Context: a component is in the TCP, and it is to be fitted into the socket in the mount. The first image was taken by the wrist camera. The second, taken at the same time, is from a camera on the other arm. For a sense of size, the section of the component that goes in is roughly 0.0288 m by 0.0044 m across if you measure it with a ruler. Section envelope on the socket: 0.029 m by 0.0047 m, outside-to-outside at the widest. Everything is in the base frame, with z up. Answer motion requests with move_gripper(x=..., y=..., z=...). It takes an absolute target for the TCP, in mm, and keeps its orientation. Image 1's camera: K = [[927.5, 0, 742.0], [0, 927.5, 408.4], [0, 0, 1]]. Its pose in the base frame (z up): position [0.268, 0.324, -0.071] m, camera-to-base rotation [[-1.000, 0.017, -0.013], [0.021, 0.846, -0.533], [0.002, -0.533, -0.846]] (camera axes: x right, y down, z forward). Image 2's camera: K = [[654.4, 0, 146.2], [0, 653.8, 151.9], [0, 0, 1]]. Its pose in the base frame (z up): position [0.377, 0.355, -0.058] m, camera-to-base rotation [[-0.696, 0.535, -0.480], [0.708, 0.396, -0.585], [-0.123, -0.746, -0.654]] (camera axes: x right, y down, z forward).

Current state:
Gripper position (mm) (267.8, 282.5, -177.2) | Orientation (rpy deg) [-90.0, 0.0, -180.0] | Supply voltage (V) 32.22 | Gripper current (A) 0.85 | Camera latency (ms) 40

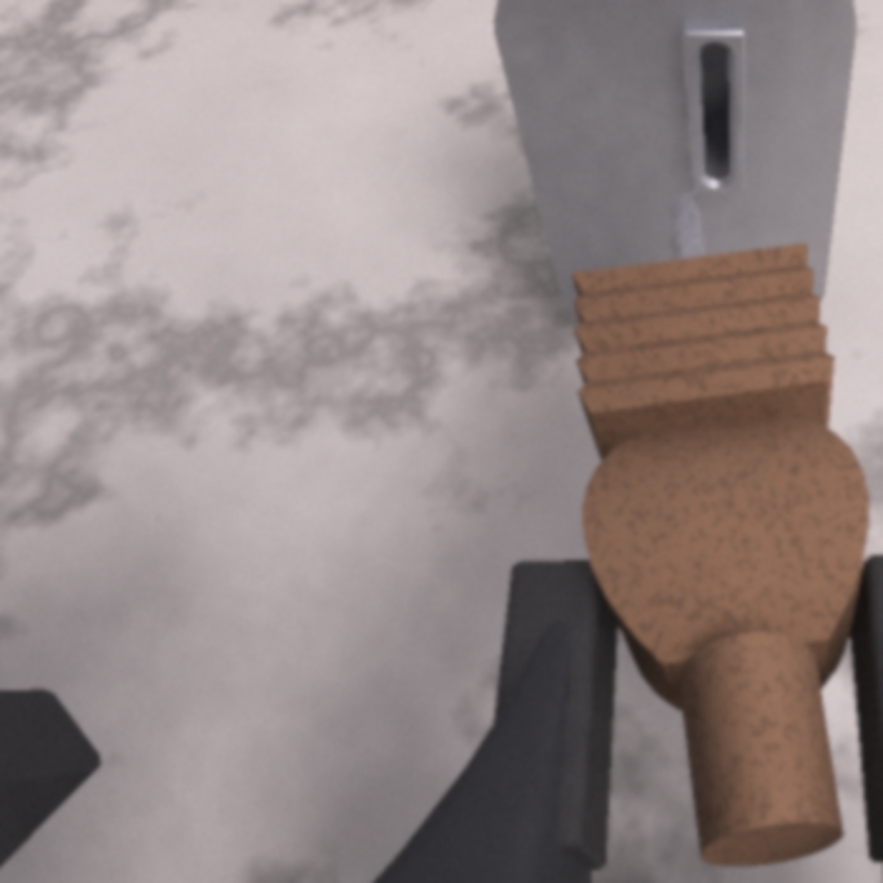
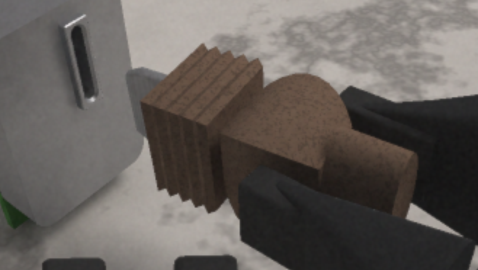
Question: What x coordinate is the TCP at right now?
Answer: 267.8

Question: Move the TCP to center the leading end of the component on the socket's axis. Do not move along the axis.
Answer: move_gripper(x=263.3, y=282.5, z=-177.0)

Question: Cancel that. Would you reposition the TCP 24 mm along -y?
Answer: move_gripper(x=267.8, y=258.5, z=-177.2)
